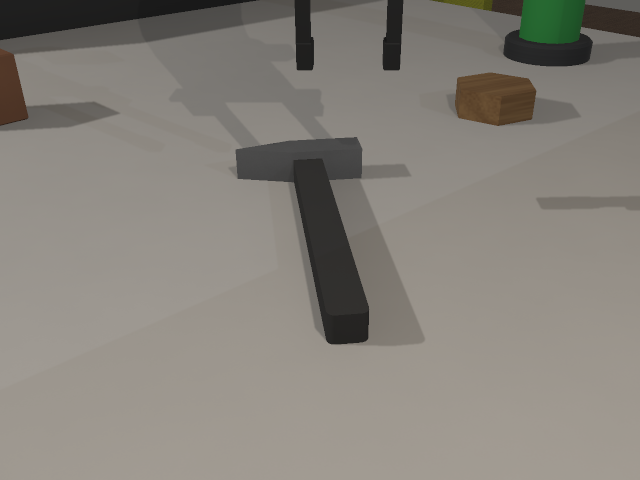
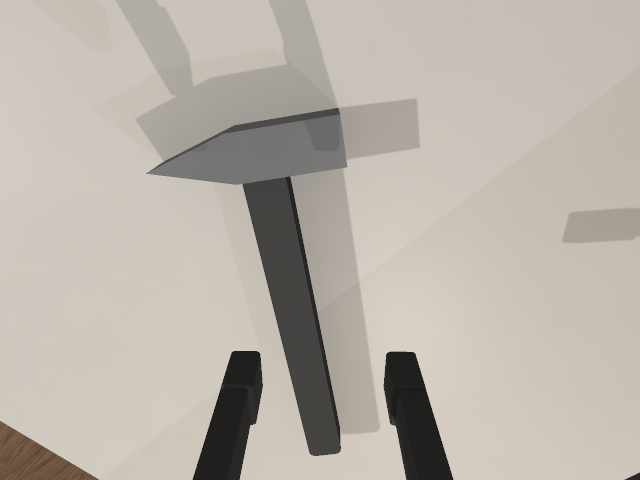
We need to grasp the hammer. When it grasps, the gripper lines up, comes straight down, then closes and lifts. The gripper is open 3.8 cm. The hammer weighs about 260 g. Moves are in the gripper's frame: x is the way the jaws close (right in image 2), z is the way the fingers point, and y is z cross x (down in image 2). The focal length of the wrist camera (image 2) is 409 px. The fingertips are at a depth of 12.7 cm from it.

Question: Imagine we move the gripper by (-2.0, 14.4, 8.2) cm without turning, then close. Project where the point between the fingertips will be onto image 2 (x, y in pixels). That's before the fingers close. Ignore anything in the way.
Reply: (291, 454)

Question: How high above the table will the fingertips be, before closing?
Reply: 0.6 cm

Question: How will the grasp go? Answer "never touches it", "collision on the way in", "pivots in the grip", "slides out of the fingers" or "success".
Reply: never touches it

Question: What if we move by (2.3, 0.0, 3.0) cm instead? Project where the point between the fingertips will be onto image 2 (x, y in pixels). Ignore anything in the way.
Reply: (385, 315)

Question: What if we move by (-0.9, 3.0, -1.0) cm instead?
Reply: (293, 465)

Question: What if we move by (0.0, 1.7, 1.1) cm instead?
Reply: (323, 385)

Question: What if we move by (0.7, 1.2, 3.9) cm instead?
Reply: (341, 327)

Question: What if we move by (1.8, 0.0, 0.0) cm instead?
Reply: (382, 370)

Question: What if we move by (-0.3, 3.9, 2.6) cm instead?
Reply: (315, 400)
